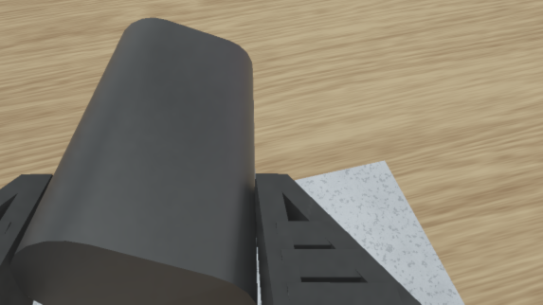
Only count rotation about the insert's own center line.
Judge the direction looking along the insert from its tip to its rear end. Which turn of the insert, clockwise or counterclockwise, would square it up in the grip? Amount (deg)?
Clockwise, 19°
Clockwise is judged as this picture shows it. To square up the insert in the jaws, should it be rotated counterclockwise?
Yes
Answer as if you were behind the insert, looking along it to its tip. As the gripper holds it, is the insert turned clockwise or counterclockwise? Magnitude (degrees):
Clockwise, 19°
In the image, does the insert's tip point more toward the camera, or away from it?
Away
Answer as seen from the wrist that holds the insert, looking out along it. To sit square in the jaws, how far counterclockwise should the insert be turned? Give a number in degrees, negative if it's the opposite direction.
19
